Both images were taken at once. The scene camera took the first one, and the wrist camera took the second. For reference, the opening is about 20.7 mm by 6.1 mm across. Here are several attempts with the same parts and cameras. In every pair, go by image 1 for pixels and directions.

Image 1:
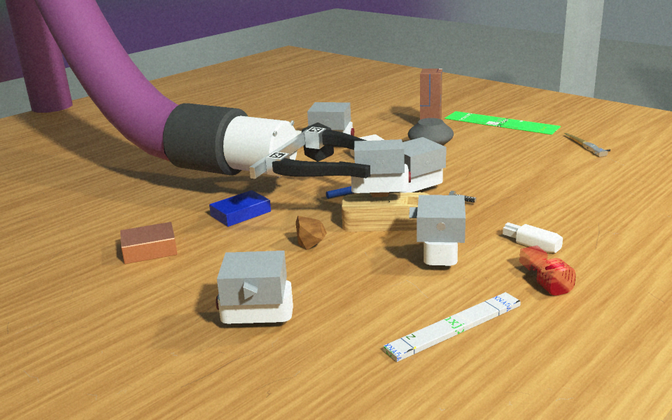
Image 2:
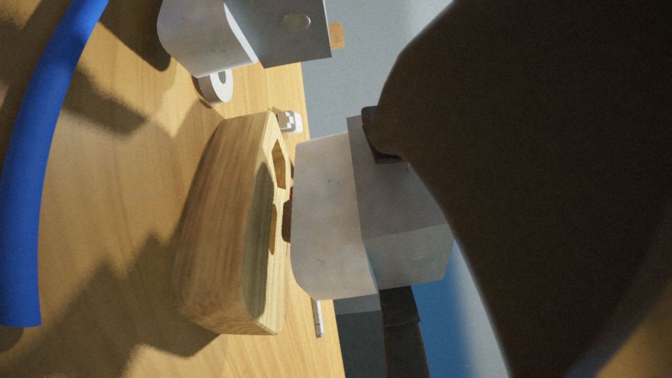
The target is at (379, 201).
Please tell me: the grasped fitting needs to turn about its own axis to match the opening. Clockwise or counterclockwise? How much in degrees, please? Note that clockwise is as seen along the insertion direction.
1 degree clockwise
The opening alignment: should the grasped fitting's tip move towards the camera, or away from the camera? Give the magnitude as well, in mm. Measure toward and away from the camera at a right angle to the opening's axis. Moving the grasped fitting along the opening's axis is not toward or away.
2.6 mm towards
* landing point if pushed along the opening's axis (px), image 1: (380, 200)
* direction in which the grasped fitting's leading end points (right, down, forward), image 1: [0.05, 0.95, 0.32]
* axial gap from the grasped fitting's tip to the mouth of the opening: 4.8 mm

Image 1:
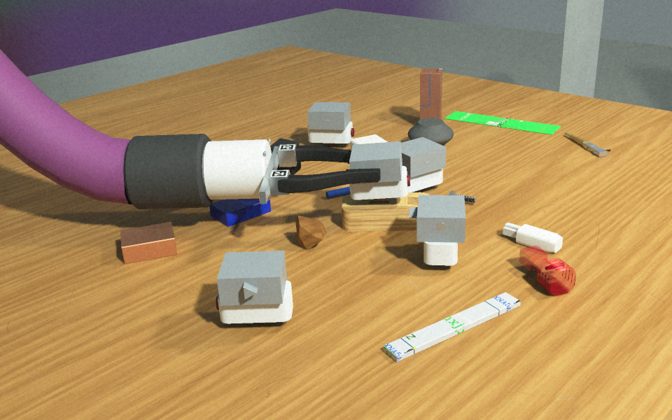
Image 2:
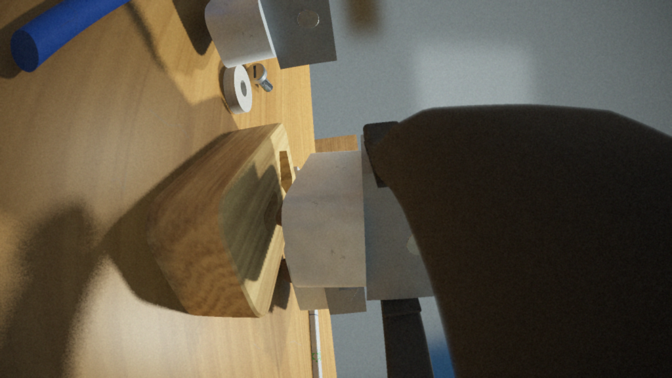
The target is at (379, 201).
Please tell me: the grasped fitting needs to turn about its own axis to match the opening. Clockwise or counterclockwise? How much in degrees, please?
4 degrees counterclockwise
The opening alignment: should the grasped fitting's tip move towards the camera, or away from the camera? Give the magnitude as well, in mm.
1.5 mm away
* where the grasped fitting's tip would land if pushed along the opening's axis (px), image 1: (380, 202)
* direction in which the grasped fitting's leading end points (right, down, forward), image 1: [0.12, 0.88, 0.46]
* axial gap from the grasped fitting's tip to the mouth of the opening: 3.1 mm

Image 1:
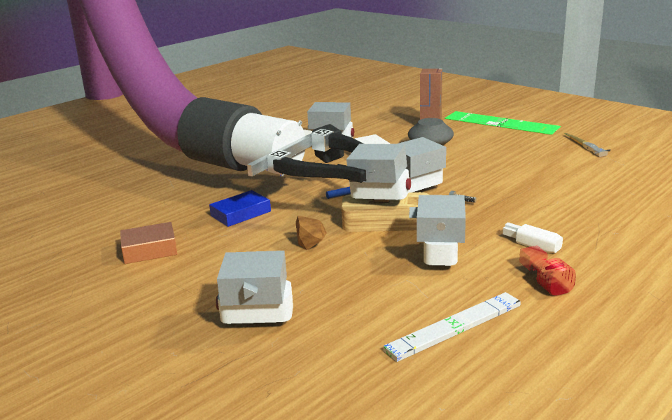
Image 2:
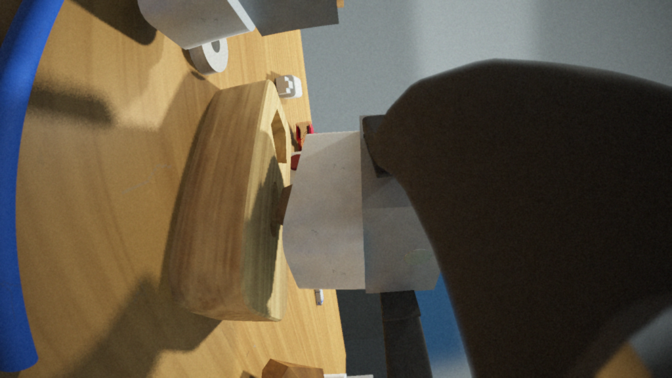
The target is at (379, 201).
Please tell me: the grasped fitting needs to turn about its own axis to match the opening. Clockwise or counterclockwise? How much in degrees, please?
17 degrees counterclockwise
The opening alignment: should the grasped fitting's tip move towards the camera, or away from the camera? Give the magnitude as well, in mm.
1.0 mm away
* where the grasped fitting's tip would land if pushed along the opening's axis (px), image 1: (381, 202)
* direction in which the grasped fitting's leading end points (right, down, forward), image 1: [0.12, 0.90, 0.42]
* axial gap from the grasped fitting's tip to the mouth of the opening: 1.7 mm

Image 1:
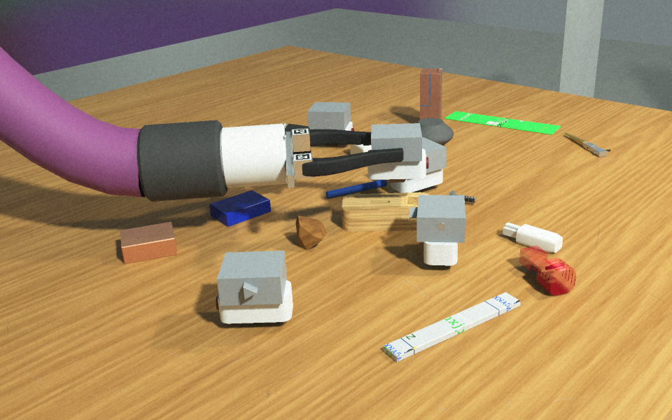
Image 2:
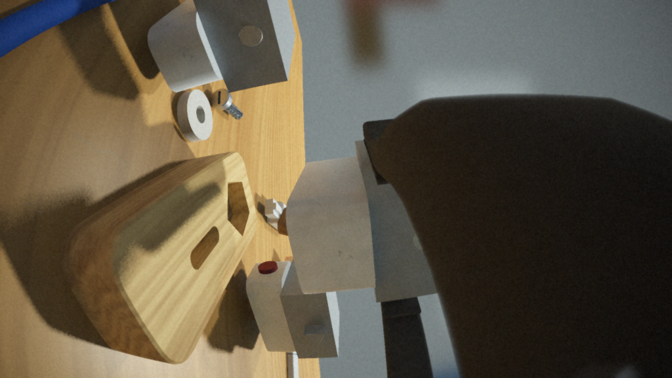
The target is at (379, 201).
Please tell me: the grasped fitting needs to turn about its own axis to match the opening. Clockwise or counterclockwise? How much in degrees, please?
1 degree counterclockwise
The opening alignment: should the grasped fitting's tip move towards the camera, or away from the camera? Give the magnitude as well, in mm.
0.9 mm away
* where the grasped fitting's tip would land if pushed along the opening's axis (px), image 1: (397, 202)
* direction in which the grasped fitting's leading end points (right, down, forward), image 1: [0.05, 0.90, 0.42]
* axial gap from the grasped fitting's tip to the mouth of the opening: 21.3 mm
